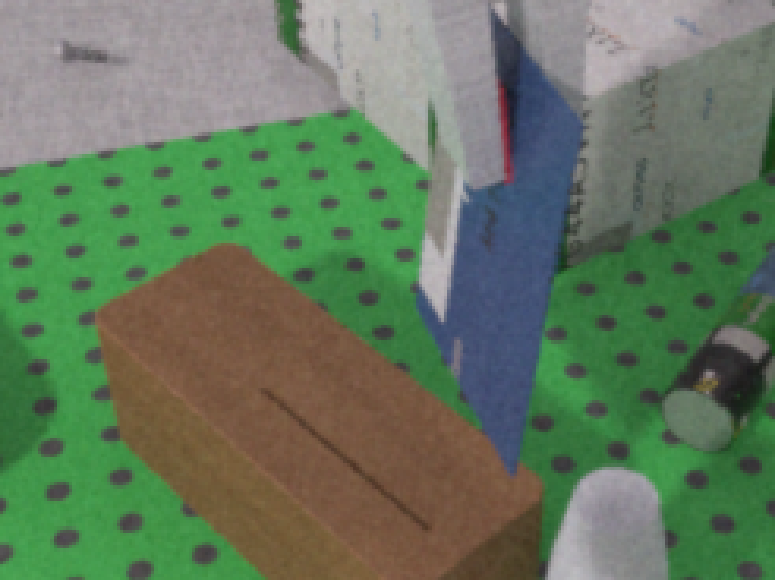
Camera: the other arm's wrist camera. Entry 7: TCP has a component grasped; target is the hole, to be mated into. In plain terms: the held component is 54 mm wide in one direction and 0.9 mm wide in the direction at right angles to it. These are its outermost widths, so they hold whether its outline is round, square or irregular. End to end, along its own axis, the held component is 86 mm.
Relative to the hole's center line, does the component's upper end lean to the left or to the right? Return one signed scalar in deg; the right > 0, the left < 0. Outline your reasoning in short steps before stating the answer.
Tip at (462, 387)
50 mm back along its center line: (491, 201)
If it were straight, that would be at (463, 204)
The difference has a component of 27.9 px to the right
At about 5.2 px/mm, that's 27.9 / 5.2 = 5.4 mm
Its upper end leans asin(5.4 / 50) = 6° that way, so its tip points to the left
Answer: 6

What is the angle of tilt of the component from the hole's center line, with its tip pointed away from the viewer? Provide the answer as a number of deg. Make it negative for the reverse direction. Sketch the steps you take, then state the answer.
Tip at (462, 387)
50 mm back along its center line: (491, 201)
If it were straight, that would be at (463, 204)
The difference has a component of 3.2 px away from the viewer
At about 3.25 px/mm, that's 3.2 / 3.25 = 1.0 mm
Its upper end leans asin(1.0 / 50) = 1° that way, so its tip points toward the viewer
Answer: -1

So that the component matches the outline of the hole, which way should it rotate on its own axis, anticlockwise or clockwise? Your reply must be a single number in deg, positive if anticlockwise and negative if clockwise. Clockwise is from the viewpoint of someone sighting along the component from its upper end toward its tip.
21

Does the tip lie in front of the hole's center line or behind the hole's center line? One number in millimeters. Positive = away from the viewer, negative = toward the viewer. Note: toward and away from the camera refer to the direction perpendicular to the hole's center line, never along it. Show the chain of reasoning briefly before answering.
Tip at (462, 387), hole at (342, 455)
Gap along the axis ≈ 8.1 mm
Pushed straight in, it lands at (462, 414)
Its miss has a component of 36.8 px away from the viewer
Scale that way ≈ 3.45 px/mm
Offset = 36.8 / 3.45 = 10.7 mm
Answer: 10.7
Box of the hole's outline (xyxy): [262, 389, 428, 528]
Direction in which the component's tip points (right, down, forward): [-0.14, 0.76, 0.64]
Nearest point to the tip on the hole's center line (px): (340, 429)
